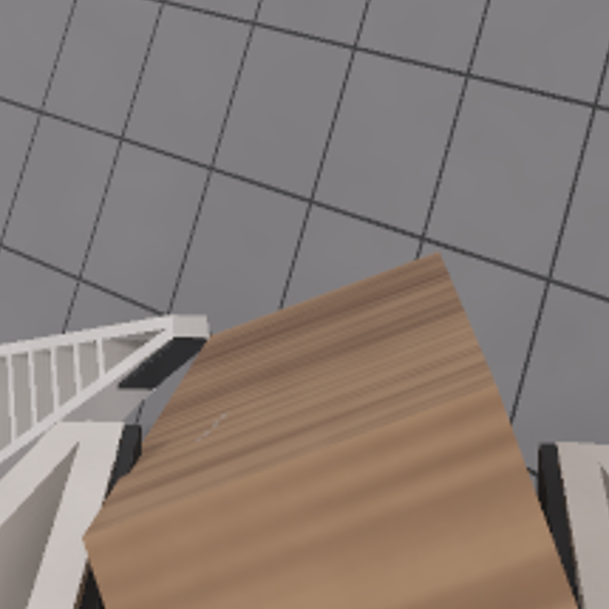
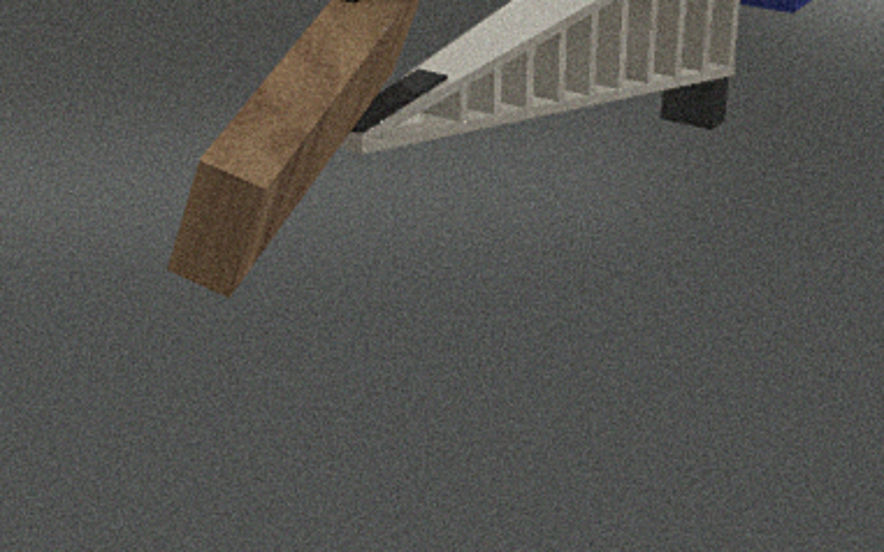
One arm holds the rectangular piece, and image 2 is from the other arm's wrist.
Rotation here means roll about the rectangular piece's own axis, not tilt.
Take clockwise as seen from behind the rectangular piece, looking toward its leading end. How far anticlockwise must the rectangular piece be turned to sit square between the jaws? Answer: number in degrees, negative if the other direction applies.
-22
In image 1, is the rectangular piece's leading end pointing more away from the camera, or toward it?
away
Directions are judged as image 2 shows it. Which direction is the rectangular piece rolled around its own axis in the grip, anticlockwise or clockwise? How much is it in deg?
clockwise, 22°
